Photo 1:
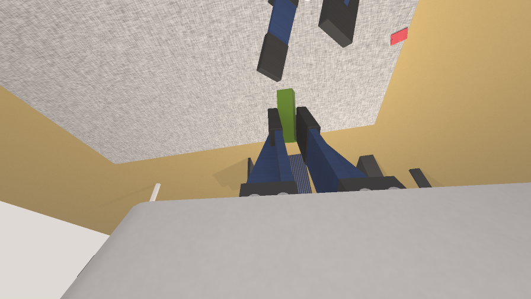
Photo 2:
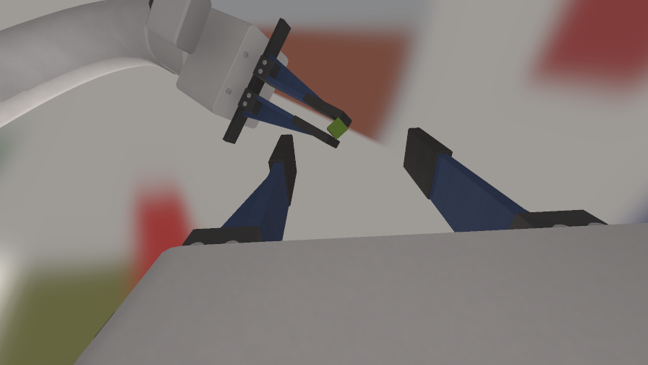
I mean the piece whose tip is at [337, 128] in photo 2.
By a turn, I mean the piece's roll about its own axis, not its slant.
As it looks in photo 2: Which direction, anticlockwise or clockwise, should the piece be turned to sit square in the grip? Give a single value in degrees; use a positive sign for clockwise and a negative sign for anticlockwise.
-18.5
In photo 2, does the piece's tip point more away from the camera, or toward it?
toward
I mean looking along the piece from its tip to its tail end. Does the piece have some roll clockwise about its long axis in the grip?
yes
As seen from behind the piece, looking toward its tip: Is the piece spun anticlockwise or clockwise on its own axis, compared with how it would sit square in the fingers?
anticlockwise
